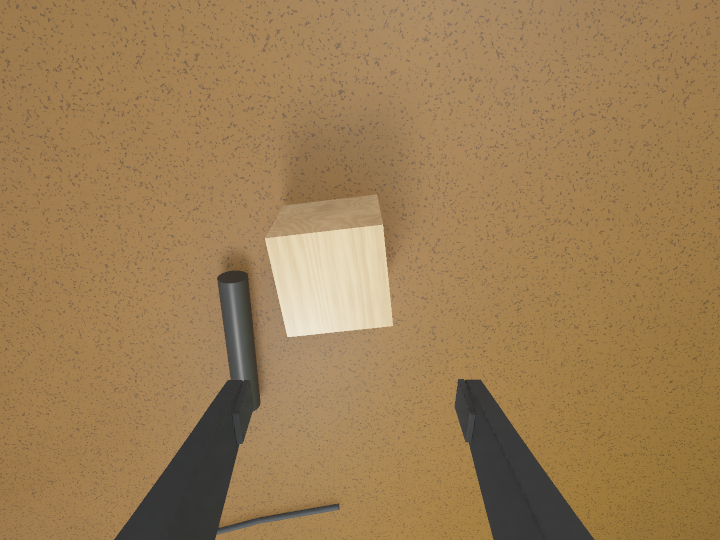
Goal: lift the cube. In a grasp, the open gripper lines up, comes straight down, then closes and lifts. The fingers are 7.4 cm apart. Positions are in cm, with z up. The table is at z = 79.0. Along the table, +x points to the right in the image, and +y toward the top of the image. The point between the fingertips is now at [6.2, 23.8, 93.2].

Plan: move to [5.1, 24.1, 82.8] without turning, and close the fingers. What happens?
It's held firmly, and lifts cleanly.
